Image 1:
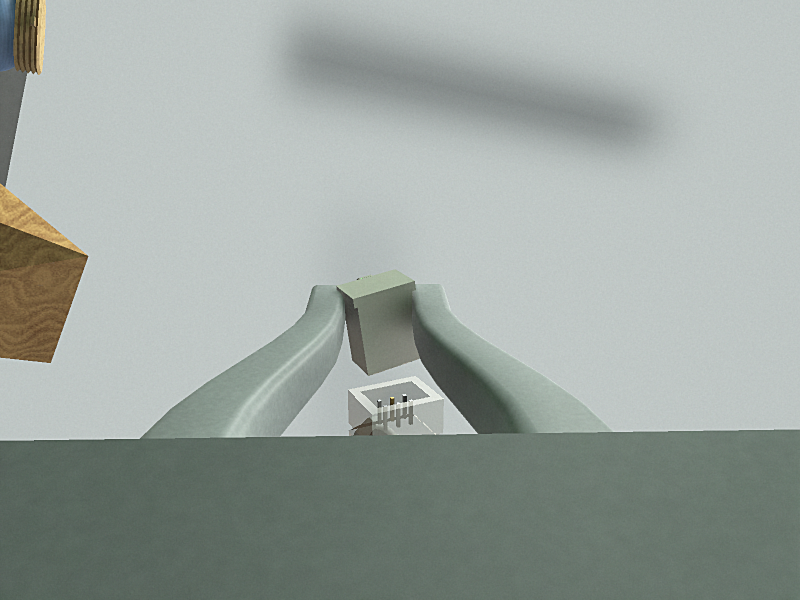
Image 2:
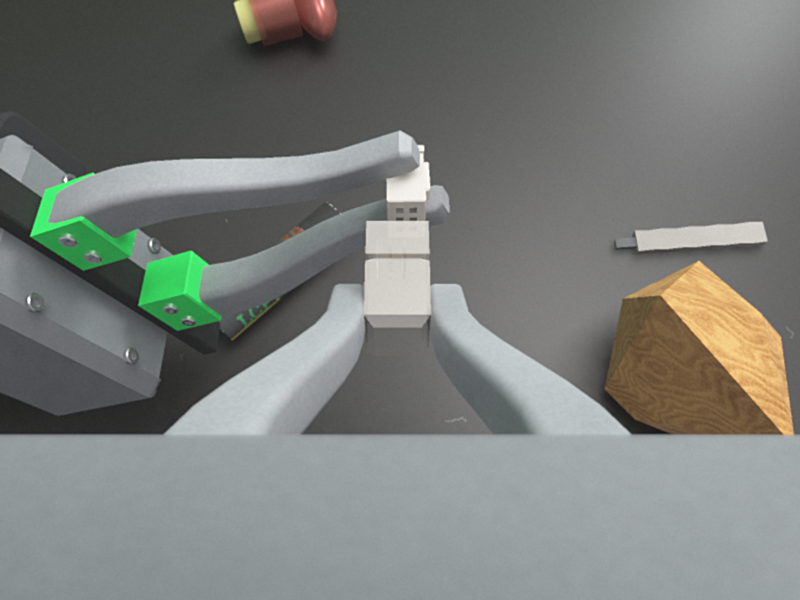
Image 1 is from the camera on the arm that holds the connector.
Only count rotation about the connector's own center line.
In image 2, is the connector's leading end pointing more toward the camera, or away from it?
Toward
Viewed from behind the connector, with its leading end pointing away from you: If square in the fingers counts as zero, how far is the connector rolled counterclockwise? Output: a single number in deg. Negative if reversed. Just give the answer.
24.4
